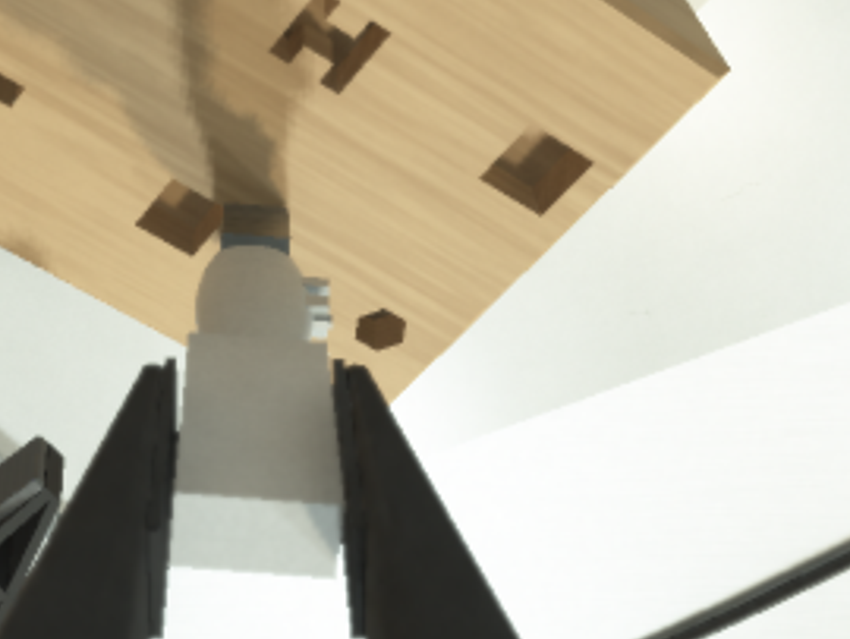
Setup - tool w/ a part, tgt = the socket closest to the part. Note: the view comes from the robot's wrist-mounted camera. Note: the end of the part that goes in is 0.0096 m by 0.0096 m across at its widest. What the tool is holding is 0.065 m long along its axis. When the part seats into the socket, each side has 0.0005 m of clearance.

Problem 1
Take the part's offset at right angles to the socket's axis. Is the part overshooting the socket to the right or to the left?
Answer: right
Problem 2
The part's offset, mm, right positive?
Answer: 10.7 mm
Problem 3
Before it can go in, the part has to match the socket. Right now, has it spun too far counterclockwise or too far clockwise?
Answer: counterclockwise
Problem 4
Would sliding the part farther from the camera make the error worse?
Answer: Yes
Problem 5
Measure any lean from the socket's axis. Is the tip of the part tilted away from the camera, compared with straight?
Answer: Yes
